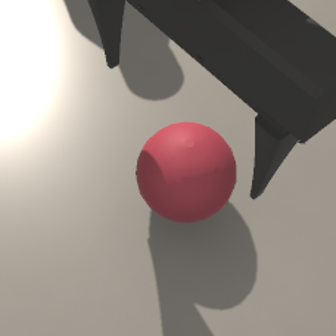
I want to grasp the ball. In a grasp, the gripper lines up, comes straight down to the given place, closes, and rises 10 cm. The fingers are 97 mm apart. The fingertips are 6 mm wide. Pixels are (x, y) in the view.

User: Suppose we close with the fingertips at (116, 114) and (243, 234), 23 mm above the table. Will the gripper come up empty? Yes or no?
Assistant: No
